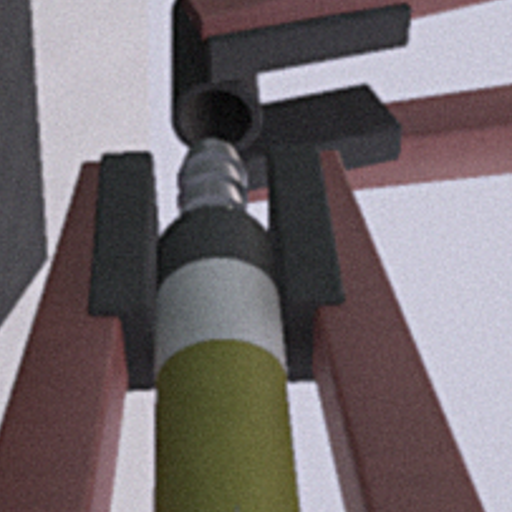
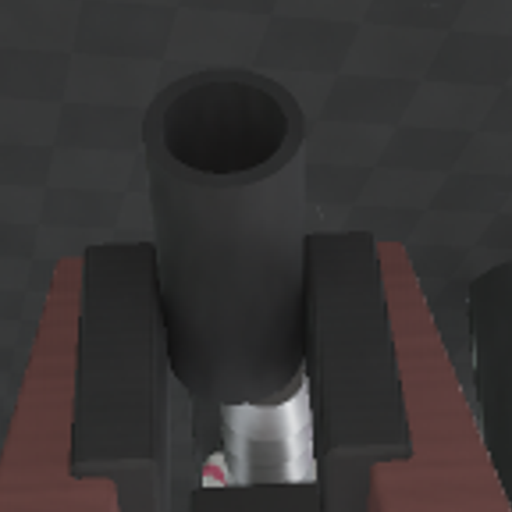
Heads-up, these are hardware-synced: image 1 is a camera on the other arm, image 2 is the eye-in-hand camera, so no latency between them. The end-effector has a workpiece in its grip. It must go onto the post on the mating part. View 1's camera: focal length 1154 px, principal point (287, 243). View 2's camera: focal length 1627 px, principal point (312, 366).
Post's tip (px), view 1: (210, 161)
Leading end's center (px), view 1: (216, 119)
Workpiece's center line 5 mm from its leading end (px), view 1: (215, 99)
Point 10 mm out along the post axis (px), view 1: (208, 119)
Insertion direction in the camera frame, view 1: [0.08, 0.63, -0.77]
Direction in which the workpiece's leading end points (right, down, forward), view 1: [0.08, 0.63, -0.77]
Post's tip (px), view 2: (266, 376)
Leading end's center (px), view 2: (235, 350)
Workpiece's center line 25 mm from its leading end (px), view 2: (225, 160)
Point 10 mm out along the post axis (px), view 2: (264, 311)
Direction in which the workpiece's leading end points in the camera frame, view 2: [-0.01, 0.57, 0.82]
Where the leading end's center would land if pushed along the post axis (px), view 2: (237, 386)
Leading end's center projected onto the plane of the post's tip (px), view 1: (217, 144)
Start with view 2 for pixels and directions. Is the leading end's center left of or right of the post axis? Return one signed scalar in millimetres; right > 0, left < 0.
-2.7
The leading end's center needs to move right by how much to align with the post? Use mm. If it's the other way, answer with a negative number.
2.7
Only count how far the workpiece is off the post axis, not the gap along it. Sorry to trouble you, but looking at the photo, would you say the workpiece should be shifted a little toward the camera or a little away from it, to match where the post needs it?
away
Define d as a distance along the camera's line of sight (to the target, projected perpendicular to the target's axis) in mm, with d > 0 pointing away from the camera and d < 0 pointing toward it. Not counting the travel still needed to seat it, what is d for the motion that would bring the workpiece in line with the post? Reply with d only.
1.0
